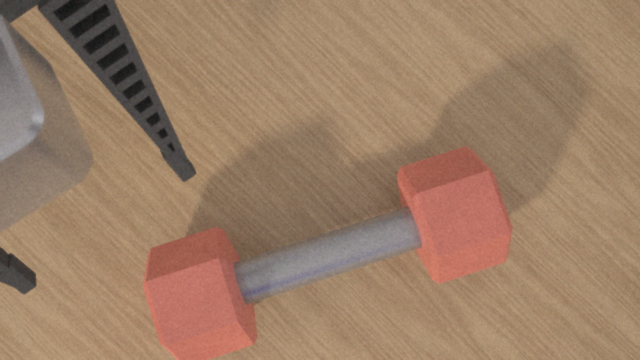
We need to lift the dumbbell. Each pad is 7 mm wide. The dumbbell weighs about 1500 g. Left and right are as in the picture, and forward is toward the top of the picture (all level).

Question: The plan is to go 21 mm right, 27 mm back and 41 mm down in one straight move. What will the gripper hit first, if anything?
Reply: Nothing
